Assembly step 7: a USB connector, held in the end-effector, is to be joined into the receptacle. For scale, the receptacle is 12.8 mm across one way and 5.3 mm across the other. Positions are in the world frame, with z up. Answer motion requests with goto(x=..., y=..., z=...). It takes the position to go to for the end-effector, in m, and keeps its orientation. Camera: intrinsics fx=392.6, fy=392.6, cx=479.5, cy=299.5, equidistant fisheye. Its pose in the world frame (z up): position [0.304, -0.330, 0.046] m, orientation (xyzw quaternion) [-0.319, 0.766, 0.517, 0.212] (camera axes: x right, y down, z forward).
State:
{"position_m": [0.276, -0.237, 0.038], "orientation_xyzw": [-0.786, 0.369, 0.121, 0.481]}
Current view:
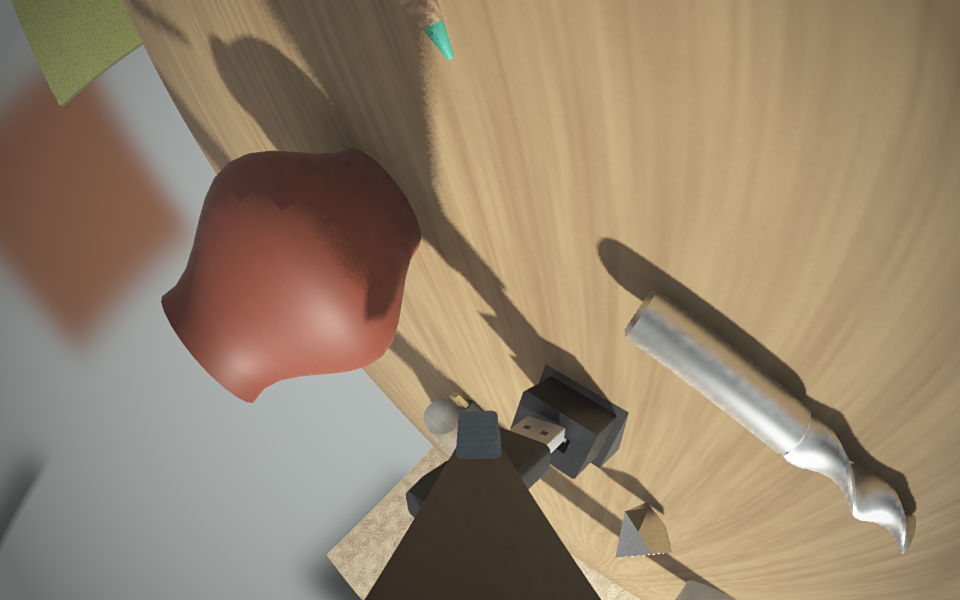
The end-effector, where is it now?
[0.276, -0.237, 0.038]

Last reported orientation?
[-0.786, 0.369, 0.121, 0.481]
